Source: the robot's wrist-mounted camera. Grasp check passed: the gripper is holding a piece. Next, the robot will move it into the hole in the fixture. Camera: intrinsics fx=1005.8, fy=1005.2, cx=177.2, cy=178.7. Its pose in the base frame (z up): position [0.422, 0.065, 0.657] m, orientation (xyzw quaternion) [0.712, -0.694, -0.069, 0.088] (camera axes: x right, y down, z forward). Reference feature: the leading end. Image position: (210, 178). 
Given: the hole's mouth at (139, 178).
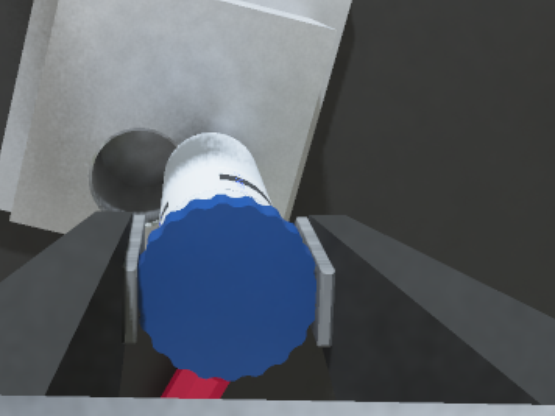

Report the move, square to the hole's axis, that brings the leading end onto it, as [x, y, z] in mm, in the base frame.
[-1.1, 16.4, 0.0]
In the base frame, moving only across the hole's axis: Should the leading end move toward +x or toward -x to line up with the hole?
-x
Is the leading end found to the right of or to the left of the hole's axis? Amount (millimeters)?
16 mm right
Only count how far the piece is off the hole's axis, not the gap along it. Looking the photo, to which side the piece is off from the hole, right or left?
Right
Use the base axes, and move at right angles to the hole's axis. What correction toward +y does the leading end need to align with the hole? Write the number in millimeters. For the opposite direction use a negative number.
16
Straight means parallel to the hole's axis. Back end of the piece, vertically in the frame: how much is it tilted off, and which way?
2°, up
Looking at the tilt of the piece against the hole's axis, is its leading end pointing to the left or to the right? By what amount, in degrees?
2 deg right
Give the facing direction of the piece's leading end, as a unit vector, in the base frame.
[-0.03, -0.03, -1.00]
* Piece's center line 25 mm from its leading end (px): (214, 201)
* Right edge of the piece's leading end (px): (253, 178)
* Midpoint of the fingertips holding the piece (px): (219, 247)
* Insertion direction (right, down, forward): [-0.02, -0.22, 0.97]
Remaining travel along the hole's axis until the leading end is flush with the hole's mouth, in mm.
Can't tell exactly from nearly end-on: probably 0 to 8 mm. A side view would help.
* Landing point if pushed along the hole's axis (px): (210, 175)
